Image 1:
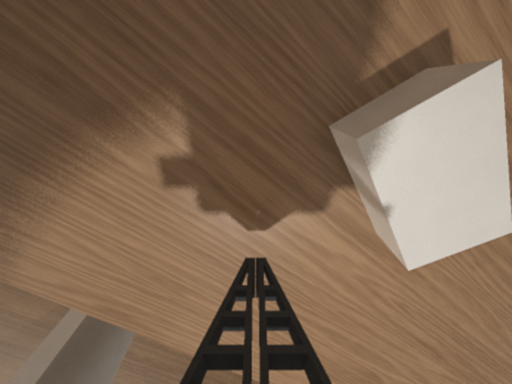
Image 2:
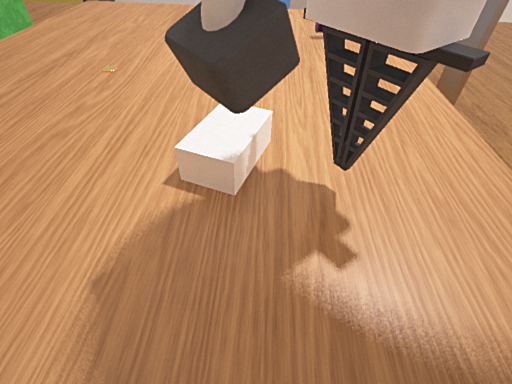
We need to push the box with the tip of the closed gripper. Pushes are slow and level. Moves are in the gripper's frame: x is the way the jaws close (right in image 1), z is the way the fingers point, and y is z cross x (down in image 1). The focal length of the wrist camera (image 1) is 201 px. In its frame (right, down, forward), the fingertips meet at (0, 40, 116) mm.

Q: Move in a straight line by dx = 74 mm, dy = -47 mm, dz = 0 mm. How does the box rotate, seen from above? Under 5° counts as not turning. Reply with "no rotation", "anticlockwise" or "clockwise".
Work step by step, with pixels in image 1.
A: The push goes from (255, 260) to (411, 186).
In image 1, it goes mostly right.
The center of mass is at (416, 176). Projected to the push's height, it's at (425, 181).
The push's line passes through the center of mass.
Pushing right, through the center of mass, slides it with almost no turn.
Answer: no rotation

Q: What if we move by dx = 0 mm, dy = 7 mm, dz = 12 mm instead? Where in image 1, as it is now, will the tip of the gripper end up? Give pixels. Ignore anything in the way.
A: (255, 254)

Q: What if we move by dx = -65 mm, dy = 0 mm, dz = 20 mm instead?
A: (157, 237)

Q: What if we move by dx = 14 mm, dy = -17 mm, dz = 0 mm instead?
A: (282, 237)

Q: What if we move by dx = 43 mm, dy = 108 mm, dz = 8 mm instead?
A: (305, 347)
